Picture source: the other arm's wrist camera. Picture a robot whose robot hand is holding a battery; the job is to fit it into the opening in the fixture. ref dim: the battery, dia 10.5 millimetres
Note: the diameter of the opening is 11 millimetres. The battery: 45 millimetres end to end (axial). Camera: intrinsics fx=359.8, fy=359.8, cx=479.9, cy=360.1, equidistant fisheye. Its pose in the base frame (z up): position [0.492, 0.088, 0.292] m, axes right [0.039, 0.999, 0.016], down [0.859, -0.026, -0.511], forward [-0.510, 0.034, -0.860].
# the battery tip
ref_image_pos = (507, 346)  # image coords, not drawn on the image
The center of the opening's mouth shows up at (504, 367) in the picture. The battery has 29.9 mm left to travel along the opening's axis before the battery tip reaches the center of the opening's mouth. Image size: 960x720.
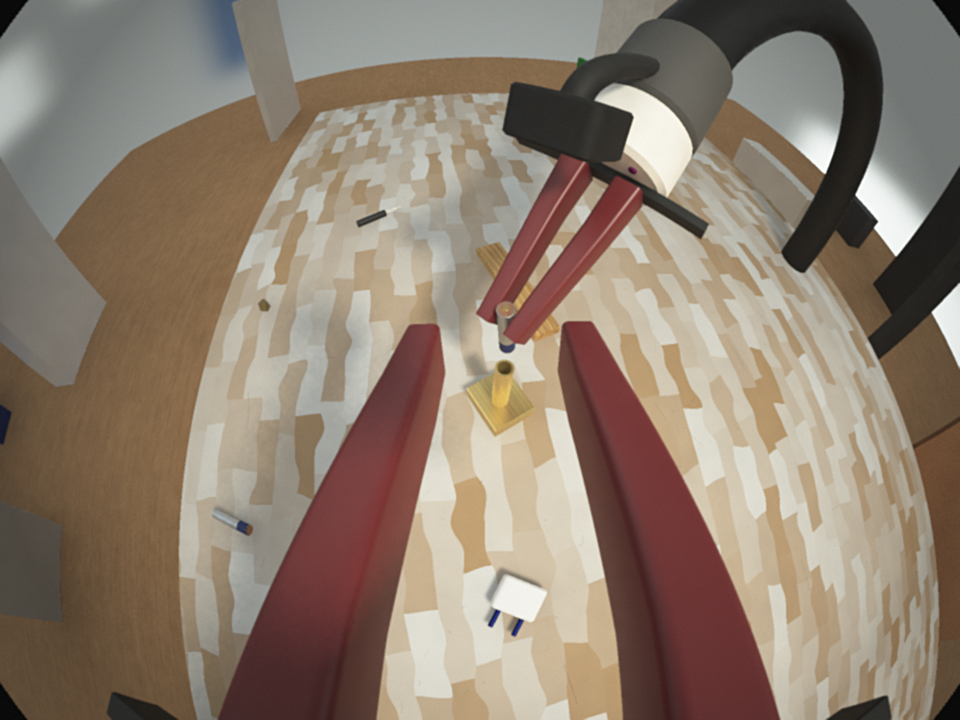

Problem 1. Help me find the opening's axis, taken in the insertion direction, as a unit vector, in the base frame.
[0.00, 0.00, -1.00]
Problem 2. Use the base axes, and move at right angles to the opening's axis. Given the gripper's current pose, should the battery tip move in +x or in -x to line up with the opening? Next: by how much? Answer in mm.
-x, 1.2 mm
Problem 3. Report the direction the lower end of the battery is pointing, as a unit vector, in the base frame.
[-0.10, 0.10, -0.99]
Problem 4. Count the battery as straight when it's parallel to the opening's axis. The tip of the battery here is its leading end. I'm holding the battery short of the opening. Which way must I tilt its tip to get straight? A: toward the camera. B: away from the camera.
A
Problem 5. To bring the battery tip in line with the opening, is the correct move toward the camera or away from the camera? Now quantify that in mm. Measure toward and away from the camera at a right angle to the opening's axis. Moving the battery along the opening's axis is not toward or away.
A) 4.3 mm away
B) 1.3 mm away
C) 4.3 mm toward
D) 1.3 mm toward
B
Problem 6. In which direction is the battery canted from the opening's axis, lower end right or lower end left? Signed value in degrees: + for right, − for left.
4.5
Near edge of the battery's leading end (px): (506, 353)
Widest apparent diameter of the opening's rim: 15 px
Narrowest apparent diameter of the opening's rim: 13 px
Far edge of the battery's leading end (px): (508, 339)
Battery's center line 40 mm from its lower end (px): (506, 313)
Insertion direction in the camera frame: [-0.02, 0.51, 0.86]
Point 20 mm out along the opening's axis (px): (506, 353)
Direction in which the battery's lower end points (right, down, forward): [0.08, 0.42, 0.91]
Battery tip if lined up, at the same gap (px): (508, 344)
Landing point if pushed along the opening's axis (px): (503, 369)
